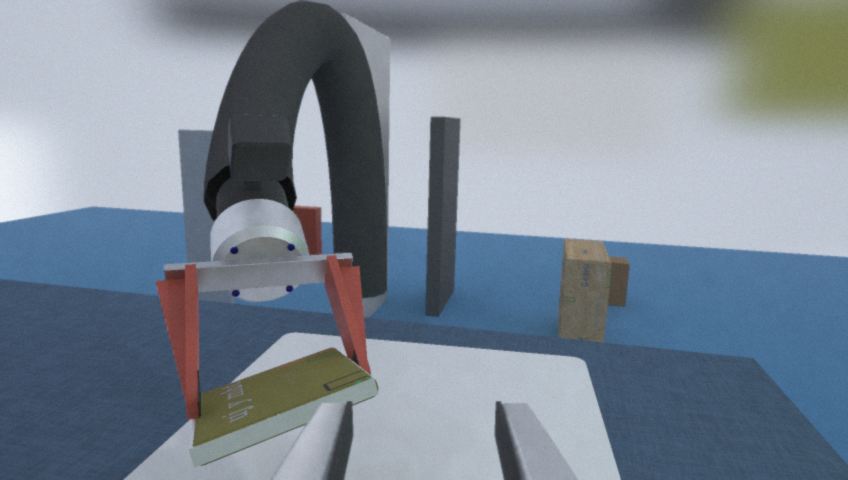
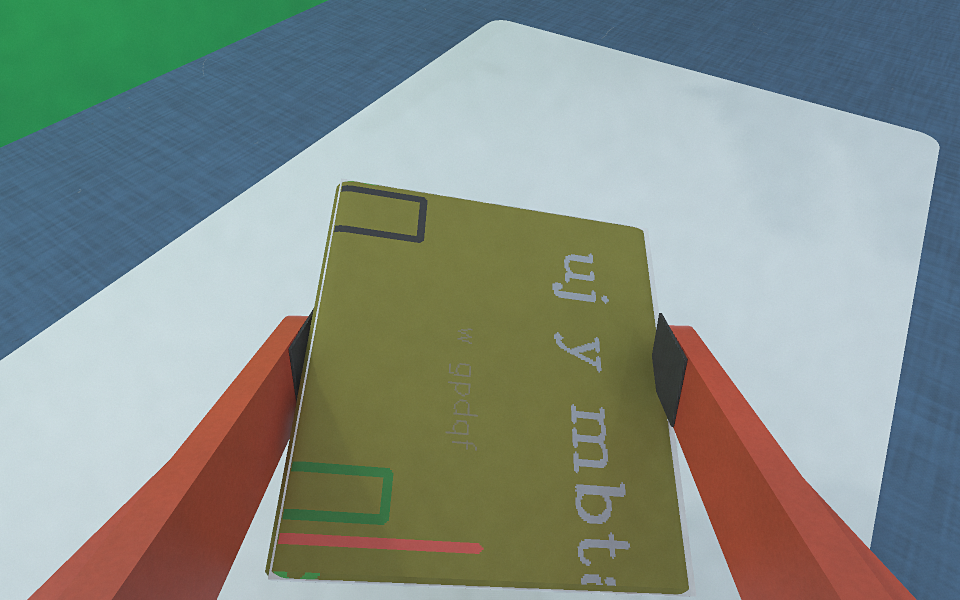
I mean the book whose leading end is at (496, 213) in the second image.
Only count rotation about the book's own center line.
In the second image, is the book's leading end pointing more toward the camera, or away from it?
Away

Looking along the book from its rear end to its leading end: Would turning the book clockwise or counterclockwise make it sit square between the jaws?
Counterclockwise

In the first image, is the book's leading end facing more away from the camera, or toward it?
Toward

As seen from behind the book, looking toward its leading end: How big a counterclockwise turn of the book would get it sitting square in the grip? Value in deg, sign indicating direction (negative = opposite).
13

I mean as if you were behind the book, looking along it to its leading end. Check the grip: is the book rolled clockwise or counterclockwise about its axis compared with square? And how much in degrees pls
13 deg clockwise
